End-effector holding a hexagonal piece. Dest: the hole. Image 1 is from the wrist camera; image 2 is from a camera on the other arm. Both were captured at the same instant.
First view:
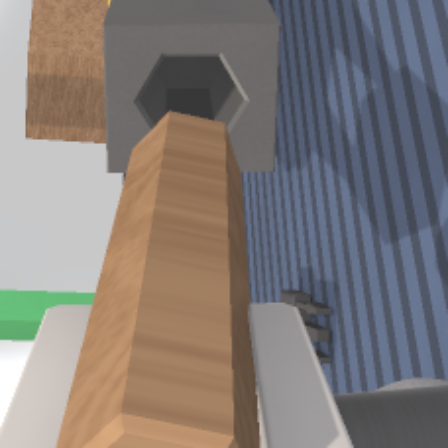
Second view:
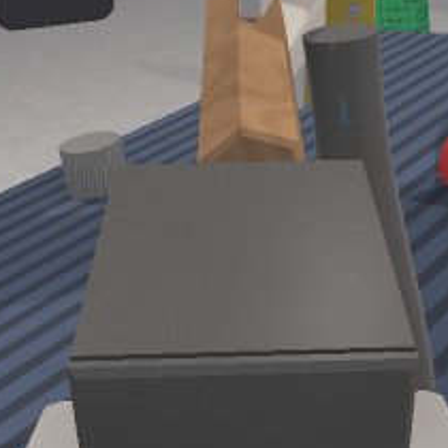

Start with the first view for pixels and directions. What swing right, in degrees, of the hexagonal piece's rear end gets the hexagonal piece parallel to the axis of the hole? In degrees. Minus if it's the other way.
3

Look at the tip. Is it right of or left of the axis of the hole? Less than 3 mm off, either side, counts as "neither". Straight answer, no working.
neither

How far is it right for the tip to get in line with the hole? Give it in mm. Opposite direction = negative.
2

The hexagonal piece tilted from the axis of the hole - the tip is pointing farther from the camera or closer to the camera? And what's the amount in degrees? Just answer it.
0 degrees

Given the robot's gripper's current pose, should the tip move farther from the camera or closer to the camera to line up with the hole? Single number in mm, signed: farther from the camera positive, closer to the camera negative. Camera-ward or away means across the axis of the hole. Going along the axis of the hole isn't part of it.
-2

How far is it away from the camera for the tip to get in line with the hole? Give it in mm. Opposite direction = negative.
-2

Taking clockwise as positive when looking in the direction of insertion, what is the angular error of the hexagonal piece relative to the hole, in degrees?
12°

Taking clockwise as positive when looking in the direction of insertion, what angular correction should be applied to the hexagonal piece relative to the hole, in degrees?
-12°
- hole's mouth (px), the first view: [191, 101]
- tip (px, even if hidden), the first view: [187, 158]
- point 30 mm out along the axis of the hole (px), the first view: [195, 155]
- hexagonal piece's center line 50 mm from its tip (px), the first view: [173, 313]
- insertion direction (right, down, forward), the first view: [-0.01, -0.31, 0.95]
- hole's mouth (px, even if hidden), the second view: [241, 271]
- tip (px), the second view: [254, 179]
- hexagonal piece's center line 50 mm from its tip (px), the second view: [248, 60]
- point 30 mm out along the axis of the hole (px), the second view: [239, 174]
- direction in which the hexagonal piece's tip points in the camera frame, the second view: [0.04, 0.53, -0.85]
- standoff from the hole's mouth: 25 mm
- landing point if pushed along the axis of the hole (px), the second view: [258, 262]
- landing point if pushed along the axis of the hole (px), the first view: [184, 112]

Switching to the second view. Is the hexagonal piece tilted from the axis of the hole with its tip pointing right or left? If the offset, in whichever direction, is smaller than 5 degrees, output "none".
none
